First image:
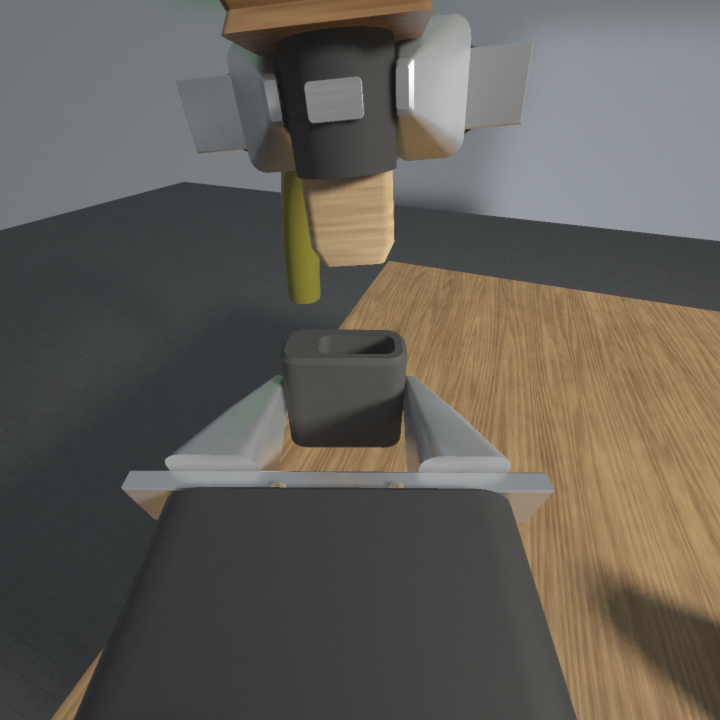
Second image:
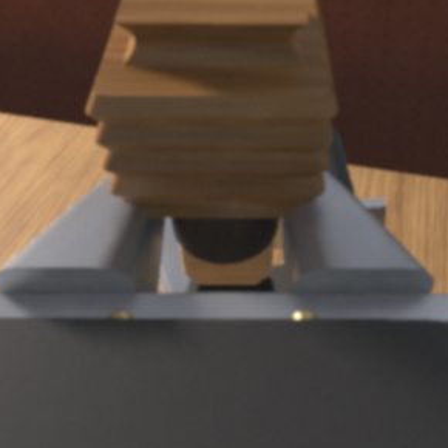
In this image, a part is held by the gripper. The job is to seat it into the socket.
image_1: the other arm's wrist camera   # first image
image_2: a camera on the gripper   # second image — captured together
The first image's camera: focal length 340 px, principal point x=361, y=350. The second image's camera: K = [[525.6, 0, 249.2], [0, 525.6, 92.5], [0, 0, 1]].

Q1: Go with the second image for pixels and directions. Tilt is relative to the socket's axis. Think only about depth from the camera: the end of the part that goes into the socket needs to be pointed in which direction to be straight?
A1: Away from the camera
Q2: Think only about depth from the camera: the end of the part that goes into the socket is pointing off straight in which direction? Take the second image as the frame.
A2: Toward the camera
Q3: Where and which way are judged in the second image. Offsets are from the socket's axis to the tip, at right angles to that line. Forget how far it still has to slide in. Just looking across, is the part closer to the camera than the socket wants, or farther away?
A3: closer
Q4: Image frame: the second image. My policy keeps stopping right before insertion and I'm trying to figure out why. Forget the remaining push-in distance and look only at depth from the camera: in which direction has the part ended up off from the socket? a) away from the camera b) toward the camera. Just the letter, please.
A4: b
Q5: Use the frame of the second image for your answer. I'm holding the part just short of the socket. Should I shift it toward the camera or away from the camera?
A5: I should shift it away from the camera.
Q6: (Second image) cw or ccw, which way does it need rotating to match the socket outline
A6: ccw
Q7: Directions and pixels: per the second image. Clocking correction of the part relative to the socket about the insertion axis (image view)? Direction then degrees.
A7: CCW 2 deg
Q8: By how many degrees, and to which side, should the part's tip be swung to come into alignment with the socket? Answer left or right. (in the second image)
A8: 5 degrees, right
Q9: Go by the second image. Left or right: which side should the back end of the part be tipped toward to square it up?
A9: Left
